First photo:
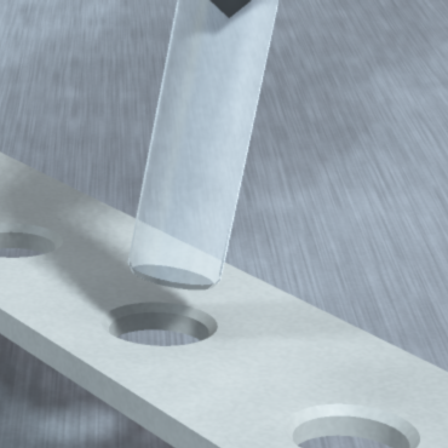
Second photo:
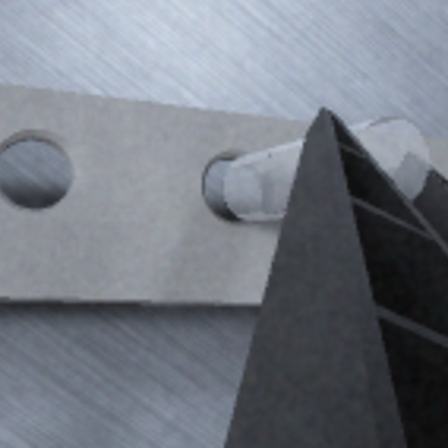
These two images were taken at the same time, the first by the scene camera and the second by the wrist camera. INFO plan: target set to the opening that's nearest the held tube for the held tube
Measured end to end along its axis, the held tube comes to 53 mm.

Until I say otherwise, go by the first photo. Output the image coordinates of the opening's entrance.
x=159, y=323

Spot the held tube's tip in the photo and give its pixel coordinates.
x=172, y=277

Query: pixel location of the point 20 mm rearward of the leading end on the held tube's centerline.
x=200, y=140

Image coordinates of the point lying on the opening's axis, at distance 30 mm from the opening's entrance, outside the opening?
x=168, y=121

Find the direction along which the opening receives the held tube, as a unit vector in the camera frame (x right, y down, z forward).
[0.00, 0.92, 0.39]

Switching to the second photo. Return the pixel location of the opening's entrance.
x=238, y=187

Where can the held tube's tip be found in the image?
x=251, y=188

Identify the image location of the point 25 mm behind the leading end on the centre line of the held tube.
x=307, y=177

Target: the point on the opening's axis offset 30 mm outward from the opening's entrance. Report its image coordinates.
x=302, y=145

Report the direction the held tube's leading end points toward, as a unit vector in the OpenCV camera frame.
[-0.48, 0.18, 0.86]

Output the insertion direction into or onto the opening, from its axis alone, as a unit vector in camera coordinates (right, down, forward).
[-0.47, 0.36, 0.81]

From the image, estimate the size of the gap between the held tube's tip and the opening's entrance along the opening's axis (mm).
6.8

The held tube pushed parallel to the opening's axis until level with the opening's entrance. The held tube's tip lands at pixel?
x=238, y=196

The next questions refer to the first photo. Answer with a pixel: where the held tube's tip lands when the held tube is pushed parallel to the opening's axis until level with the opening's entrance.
x=170, y=321

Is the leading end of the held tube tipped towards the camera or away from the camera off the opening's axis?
Towards

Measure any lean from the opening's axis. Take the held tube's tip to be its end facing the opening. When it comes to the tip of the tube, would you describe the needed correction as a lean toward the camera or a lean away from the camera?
Away

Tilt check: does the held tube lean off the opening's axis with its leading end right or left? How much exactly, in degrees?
8.2° left

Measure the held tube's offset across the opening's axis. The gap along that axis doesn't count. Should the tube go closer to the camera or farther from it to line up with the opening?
Closer

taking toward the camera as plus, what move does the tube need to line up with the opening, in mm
+1.0 mm

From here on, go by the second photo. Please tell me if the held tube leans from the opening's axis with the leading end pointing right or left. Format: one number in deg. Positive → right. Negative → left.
-1.0

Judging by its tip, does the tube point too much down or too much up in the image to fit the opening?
up

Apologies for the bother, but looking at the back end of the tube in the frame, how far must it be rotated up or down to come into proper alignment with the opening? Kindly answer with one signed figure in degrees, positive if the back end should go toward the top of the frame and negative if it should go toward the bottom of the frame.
+10.4°
